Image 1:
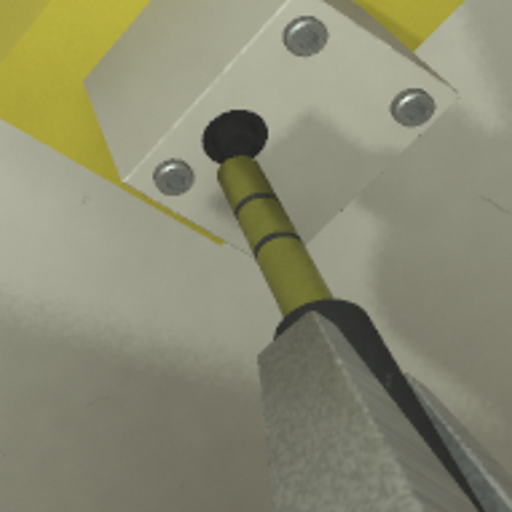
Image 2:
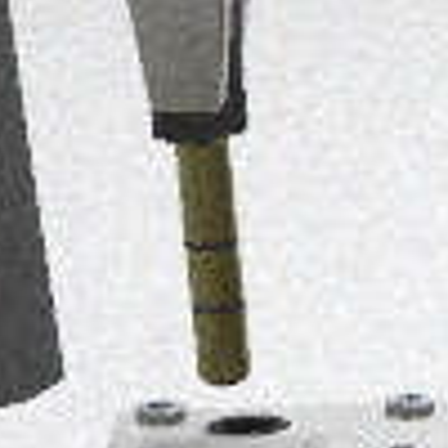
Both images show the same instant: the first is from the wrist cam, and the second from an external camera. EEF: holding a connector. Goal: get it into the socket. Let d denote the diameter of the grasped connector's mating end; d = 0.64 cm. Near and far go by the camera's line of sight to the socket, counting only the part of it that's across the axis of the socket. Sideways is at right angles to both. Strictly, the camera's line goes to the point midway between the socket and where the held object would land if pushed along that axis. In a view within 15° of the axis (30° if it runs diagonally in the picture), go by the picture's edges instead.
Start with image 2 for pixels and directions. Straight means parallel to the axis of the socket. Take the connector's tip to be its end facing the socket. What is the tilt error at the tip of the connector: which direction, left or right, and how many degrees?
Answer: Right, 3°

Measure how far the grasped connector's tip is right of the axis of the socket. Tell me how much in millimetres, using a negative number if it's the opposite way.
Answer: -2.3
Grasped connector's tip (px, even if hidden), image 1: (236, 169)
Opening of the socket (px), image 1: (234, 137)
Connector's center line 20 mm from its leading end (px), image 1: (289, 270)
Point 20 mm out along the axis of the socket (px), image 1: (290, 224)
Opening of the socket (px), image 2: (247, 426)
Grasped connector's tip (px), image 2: (225, 381)
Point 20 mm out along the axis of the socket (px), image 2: (239, 260)
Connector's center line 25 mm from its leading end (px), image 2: (205, 173)
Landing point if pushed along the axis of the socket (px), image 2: (227, 426)
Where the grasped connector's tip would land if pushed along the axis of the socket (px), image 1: (223, 147)
